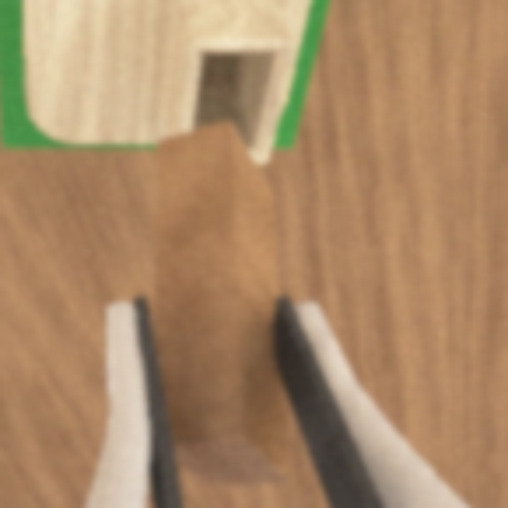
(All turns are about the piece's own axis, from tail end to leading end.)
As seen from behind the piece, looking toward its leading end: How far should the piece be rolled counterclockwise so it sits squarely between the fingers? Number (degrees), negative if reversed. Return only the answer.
-30
